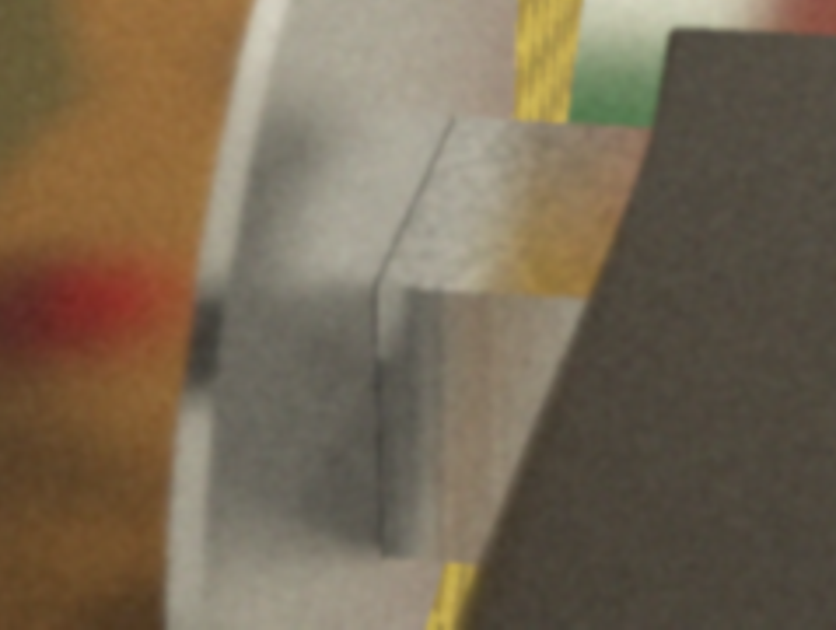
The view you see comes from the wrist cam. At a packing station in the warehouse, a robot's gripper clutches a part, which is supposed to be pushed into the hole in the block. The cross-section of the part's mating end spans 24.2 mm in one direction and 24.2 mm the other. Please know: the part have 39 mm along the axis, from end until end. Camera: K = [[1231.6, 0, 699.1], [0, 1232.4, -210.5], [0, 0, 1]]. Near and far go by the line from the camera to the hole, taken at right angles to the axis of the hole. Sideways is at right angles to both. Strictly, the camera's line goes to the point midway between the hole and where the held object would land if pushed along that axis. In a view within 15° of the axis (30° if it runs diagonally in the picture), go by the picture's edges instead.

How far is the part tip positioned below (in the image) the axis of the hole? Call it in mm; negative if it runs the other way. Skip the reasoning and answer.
0
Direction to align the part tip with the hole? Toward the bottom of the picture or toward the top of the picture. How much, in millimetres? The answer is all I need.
0 mm
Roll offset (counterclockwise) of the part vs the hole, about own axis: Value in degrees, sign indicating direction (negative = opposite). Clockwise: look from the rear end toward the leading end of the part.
0
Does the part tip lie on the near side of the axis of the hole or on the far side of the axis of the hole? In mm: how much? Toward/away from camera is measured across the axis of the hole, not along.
0 mm
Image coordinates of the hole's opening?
(421, 318)
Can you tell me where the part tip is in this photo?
(423, 318)
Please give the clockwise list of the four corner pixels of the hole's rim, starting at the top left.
(455, 111), (457, 343), (380, 563), (373, 284)
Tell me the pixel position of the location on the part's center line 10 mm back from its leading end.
(541, 326)
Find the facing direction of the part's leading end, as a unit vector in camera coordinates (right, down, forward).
[-1.00, -0.05, 0.03]
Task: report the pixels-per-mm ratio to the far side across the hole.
2.6
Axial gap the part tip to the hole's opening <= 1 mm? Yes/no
yes
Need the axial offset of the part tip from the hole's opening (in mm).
0 mm
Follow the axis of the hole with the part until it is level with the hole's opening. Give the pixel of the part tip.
(421, 318)
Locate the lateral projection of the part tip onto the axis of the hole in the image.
(423, 318)
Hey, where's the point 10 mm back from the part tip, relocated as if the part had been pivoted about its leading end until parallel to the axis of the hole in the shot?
(541, 326)
